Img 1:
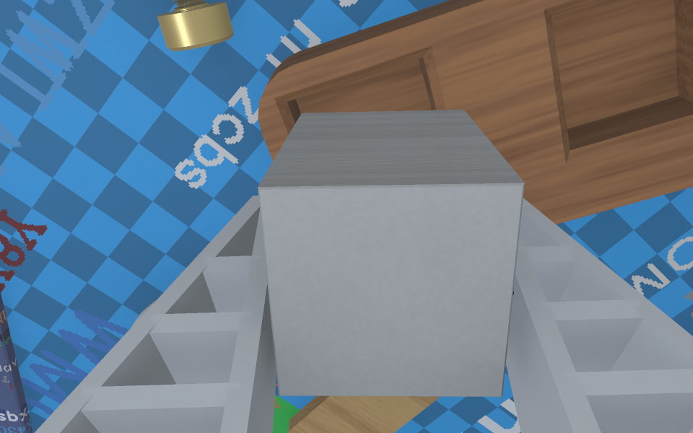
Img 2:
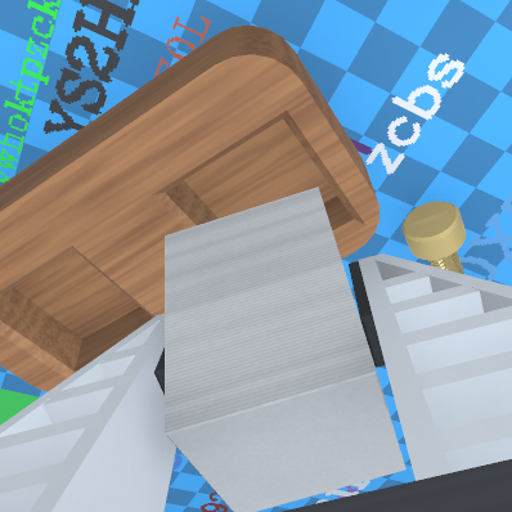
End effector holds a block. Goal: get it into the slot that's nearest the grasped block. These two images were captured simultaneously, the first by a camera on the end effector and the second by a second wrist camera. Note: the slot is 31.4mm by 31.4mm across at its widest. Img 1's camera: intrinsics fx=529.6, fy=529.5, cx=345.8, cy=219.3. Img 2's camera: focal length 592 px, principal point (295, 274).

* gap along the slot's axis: 20.6 mm
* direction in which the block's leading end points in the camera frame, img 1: [0.04, -0.39, 0.92]
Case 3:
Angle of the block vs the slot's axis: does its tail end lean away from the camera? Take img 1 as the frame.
no
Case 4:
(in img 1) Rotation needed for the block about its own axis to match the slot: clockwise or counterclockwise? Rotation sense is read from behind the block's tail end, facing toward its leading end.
counterclockwise
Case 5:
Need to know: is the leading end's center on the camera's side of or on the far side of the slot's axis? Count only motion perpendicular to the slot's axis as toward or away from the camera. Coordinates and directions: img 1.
far side
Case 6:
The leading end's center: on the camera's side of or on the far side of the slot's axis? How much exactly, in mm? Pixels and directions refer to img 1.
far side, 1.1 mm
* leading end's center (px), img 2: (264, 265)
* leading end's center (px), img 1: (382, 187)
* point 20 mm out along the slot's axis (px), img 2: (267, 267)
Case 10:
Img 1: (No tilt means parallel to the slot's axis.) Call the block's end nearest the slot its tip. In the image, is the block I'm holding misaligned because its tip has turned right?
Yes
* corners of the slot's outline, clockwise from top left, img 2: (164, 197), (283, 122), (355, 224), (246, 283)
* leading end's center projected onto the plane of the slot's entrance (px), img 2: (260, 207)
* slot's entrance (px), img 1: (374, 147)
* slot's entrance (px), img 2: (263, 211)
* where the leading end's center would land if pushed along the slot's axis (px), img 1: (376, 151)
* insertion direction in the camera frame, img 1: [-0.01, -0.45, 0.89]
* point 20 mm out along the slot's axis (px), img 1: (380, 181)
